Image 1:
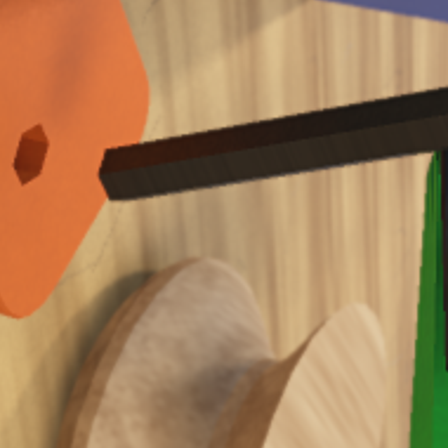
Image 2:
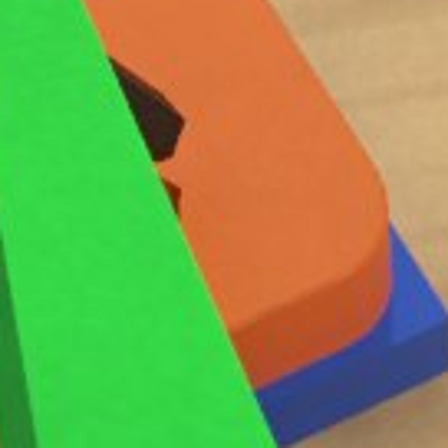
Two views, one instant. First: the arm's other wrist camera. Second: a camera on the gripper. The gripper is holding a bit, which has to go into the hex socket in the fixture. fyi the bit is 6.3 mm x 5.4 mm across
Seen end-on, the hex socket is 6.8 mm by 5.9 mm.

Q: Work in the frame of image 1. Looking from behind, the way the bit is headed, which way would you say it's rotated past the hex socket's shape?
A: Clockwise.

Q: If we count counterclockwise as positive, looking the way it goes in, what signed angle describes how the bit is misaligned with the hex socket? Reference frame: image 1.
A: -20.5°

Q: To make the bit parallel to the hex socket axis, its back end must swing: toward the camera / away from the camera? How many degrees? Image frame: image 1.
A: 15.8° away

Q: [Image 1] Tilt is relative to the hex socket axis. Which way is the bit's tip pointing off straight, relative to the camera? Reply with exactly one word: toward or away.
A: away

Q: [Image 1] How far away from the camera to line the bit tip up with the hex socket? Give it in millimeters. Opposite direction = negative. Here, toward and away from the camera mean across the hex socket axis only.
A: -2.8

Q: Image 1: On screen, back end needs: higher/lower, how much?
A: Lower, 17.0°

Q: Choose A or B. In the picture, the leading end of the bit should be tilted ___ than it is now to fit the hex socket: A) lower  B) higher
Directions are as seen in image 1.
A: B
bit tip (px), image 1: [115, 175]
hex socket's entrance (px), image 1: [31, 154]
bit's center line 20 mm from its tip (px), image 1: [269, 149]
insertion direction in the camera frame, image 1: [-0.93, -0.17, 0.33]
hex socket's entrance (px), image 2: [142, 206]
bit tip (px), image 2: [151, 132]
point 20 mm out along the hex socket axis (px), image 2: [115, 93]
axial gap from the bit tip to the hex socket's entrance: 8.6 mm
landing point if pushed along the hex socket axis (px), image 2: [162, 179]
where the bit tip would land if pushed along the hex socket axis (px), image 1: [43, 159]

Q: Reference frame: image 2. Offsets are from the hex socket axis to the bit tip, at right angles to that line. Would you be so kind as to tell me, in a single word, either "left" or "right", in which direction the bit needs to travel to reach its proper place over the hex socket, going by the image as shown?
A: left

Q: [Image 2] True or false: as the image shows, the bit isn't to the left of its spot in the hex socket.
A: True
